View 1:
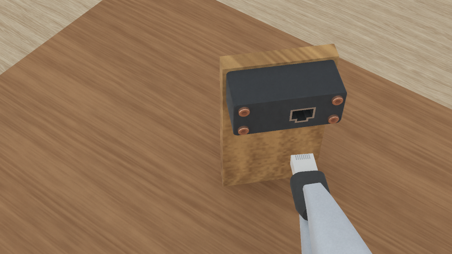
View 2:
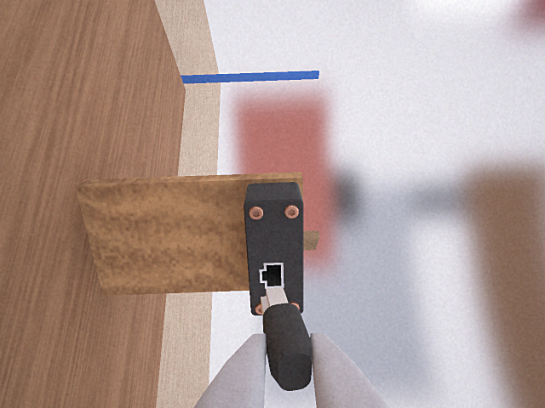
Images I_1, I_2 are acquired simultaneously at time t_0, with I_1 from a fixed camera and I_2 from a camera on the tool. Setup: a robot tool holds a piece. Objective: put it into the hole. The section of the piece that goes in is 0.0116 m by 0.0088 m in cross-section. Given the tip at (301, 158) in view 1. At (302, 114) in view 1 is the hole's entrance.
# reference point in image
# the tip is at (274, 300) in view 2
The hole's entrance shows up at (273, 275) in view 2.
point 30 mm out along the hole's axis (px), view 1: (316, 156)
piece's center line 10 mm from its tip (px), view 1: (305, 172)
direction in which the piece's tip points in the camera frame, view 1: [-0.10, -0.67, 0.74]
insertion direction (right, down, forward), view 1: [-0.16, -0.76, 0.63]
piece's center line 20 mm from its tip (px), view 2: (284, 333)
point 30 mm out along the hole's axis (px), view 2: (275, 317)
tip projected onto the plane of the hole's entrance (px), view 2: (273, 261)
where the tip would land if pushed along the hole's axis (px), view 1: (288, 115)
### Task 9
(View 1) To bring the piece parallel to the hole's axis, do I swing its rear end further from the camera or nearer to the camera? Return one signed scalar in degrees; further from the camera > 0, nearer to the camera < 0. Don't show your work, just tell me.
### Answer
9
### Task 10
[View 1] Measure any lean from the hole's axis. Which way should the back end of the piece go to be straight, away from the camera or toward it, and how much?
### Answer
Away from the camera, 9 degrees.
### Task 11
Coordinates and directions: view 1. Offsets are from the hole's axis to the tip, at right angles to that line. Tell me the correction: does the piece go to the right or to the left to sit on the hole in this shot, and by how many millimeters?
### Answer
To the right, 7.7 millimeters
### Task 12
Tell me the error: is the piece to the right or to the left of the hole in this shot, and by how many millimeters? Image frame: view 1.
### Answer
To the left, 7.7 millimeters
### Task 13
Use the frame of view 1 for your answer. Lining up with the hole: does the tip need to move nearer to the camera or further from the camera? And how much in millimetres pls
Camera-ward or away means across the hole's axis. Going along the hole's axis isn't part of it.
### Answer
2.4 mm further
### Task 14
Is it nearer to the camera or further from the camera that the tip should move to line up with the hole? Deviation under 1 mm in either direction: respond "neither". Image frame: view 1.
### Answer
further
